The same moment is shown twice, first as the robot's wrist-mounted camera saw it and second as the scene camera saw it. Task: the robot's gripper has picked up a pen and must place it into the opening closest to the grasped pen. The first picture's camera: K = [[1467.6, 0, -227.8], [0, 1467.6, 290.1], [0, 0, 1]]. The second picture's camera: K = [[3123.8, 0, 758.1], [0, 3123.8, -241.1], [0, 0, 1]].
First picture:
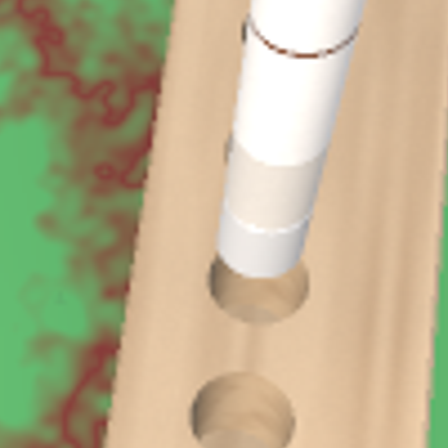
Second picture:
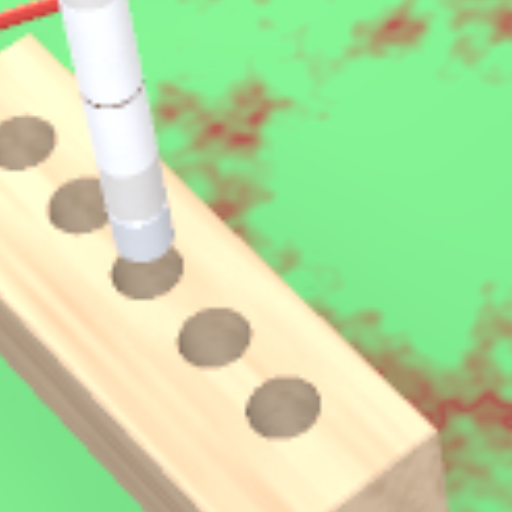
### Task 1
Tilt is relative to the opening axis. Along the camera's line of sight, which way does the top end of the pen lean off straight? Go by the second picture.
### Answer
Toward the camera
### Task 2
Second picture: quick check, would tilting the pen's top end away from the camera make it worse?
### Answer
no
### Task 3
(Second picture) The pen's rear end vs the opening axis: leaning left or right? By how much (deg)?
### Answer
Right, 0.7°
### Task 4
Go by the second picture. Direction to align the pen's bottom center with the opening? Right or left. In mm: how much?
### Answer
Left, 1 mm
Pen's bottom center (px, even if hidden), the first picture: (259, 246)
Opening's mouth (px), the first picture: (258, 280)
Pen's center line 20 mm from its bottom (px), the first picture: (276, 159)
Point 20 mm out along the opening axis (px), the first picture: (271, 208)
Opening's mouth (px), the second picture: (147, 270)
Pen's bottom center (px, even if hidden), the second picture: (145, 239)
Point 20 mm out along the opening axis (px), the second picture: (130, 201)
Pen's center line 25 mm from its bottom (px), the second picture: (127, 156)
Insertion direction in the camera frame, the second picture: [0.00, 0.70, 0.71]
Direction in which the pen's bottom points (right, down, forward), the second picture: [-0.03, 0.67, 0.74]
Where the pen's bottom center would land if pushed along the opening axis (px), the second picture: (152, 270)
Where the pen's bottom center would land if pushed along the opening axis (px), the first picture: (254, 276)
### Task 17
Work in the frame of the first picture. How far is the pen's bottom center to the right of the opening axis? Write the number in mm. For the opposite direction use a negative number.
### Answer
-1
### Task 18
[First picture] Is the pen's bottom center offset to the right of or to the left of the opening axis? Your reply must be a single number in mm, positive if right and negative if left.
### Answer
-1
